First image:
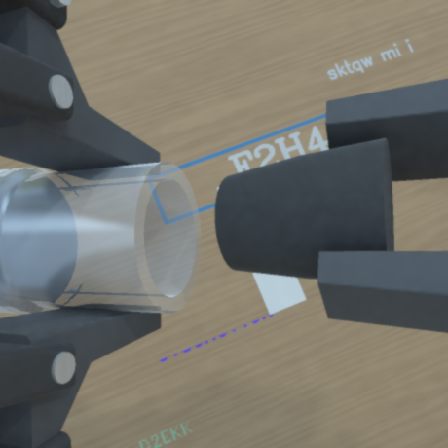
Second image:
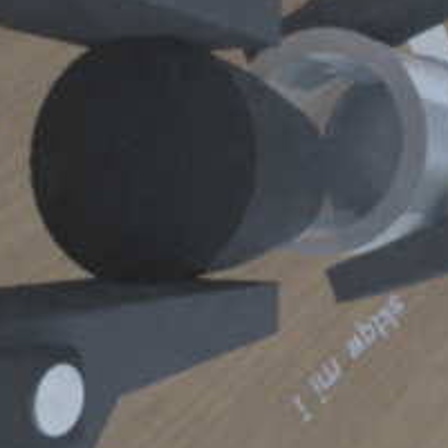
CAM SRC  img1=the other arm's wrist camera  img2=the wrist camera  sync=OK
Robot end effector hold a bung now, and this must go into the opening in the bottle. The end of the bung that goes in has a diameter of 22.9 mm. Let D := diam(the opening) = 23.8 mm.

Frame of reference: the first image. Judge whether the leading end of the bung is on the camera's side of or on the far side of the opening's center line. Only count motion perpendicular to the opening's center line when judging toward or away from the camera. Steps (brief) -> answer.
The first image: leading end at [235, 223], opening at [173, 238]
The second image: leading end at [256, 172], opening at [318, 142]
Let g be the gap along the axis, d the offset away from the first image's camera, and s the offset downward in the first image
s ≈ -2.7 mm
In the first image it looks 12.6 mm out along the axis: 0.9 g + 0.43 d + 0.01 s = 12.6
In the second image it looks 4.9 mm across the axis (down is positive): 0.59 d - 0.81 s = 4.9
Solving: g = 11.8 mm, d = 4.6 mm
Final answer: far side
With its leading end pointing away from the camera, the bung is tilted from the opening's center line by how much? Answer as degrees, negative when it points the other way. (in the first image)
6
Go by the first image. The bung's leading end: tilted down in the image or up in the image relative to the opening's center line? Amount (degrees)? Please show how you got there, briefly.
Leading end at [235, 223]
20 mm back along its center line: [337, 215]
If it were straight, that would be at [338, 219]
The difference has a component of 4.5 px up in the image
At about 5.49 px/mm, that's 4.5 / 5.49 = 0.8 mm
Its rear end leans asin(0.8 / 20) = 2° that way, so its leading end points down in the image
Final answer: down, 2°
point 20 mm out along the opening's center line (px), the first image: [270, 236]
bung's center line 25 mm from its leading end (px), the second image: [157, 161]
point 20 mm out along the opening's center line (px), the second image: [244, 130]
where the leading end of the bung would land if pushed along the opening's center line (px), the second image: [298, 175]
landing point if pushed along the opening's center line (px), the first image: [182, 225]
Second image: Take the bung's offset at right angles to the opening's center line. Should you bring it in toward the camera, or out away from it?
In toward the camera
